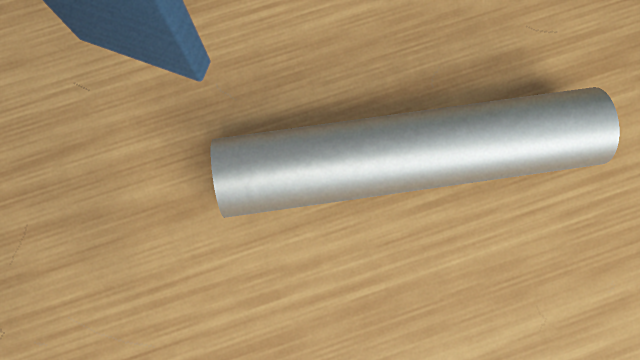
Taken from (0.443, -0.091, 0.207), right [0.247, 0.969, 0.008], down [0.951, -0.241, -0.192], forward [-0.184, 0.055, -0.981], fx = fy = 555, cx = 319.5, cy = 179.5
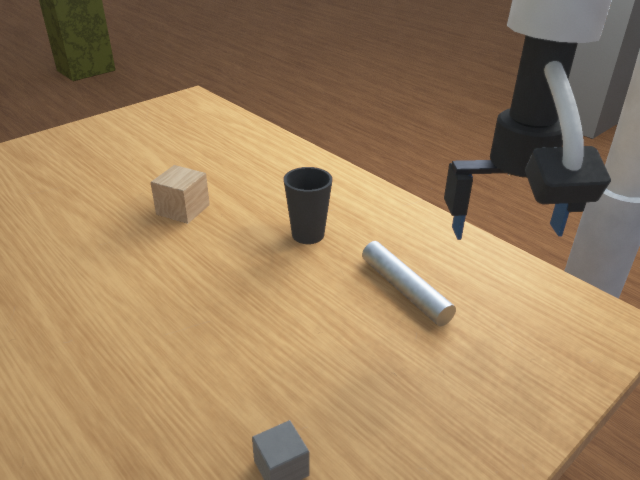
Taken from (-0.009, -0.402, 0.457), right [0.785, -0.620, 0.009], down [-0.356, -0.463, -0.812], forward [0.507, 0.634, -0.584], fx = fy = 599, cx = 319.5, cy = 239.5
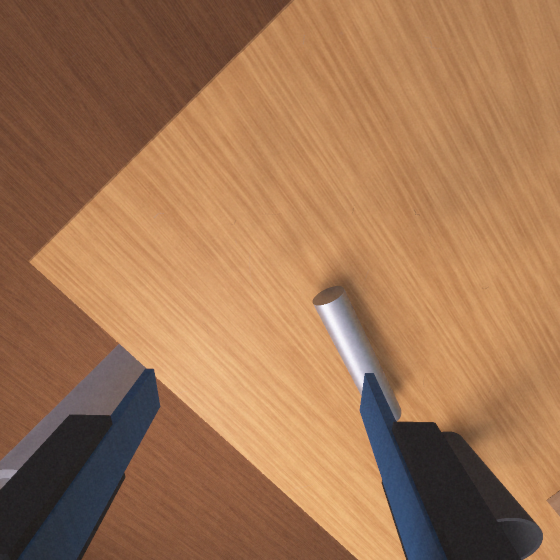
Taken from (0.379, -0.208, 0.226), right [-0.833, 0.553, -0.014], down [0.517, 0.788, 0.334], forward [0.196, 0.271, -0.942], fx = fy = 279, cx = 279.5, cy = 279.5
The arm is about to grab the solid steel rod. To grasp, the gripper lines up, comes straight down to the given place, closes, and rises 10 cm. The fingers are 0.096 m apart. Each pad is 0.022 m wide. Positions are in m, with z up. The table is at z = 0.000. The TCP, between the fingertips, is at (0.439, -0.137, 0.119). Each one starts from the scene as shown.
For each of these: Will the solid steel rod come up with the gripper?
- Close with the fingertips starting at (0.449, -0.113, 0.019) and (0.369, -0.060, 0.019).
No.
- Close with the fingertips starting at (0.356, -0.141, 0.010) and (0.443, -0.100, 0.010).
No.
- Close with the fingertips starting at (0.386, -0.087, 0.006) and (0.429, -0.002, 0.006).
No.
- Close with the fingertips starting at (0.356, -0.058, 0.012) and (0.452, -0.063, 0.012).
Yes.
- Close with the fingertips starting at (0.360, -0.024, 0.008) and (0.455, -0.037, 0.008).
Yes.
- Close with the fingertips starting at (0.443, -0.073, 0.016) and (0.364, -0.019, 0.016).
No.
